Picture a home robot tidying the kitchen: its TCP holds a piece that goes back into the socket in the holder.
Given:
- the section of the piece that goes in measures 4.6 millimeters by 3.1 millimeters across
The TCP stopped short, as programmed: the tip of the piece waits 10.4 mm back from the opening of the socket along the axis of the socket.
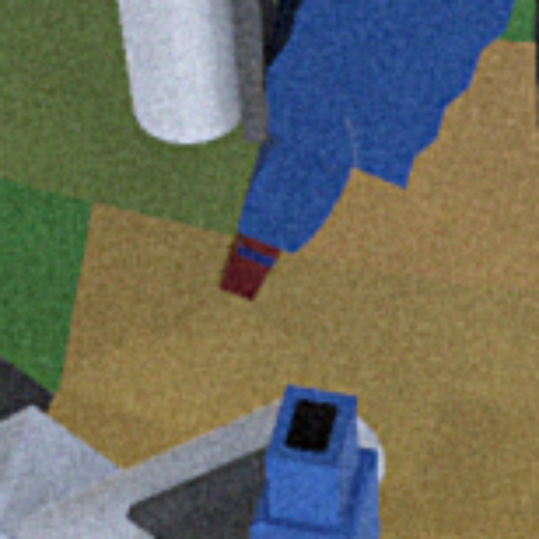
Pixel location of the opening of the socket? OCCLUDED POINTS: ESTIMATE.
(311, 426)
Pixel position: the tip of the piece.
(241, 274)
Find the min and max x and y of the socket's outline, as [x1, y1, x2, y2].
[282, 398, 339, 454]
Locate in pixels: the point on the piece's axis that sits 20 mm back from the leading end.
(324, 121)
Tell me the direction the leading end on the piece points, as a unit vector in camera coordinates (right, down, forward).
[-0.37, 0.43, 0.83]
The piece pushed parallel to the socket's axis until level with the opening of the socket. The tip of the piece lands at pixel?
(248, 355)
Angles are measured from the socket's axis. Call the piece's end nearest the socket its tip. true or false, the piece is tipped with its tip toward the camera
false
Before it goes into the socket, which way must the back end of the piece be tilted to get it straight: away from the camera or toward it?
The back end must be tilted 7° away from the camera.
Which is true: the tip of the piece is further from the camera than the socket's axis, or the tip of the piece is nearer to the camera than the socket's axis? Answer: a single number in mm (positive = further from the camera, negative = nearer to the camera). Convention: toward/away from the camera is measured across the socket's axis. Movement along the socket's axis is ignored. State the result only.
8.1
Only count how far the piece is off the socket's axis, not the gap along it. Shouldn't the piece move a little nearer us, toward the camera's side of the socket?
Yes
